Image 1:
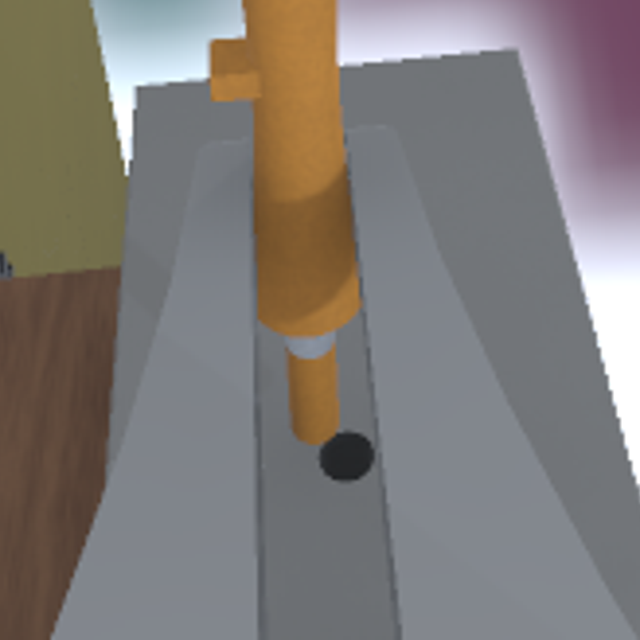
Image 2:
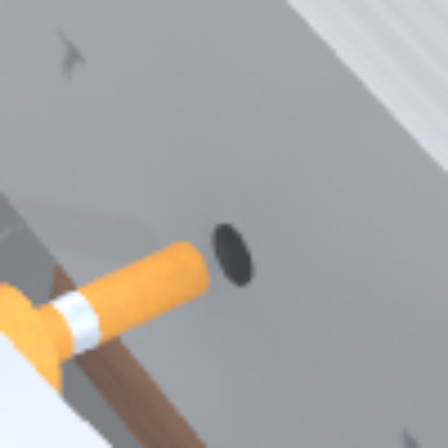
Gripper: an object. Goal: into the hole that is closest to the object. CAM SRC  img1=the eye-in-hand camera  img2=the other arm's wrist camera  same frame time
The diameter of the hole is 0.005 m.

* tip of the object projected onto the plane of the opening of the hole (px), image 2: (210, 258)
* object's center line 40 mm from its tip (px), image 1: (293, 52)
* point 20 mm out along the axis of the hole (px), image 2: (5, 360)
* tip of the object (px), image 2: (192, 267)
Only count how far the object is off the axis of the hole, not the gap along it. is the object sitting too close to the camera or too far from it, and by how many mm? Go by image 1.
too far from the camera, 2.1 mm
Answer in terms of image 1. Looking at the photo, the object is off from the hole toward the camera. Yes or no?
No
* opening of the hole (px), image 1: (346, 456)
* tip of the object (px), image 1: (315, 423)
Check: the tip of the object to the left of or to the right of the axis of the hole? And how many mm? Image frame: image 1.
left, 2.6 mm
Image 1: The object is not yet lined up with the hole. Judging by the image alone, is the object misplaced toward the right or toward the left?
Toward the left
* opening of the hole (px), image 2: (232, 254)
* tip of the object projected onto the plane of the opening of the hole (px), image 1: (316, 438)
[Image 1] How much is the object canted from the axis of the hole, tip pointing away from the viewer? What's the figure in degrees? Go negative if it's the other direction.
0.9
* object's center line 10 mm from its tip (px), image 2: (82, 319)
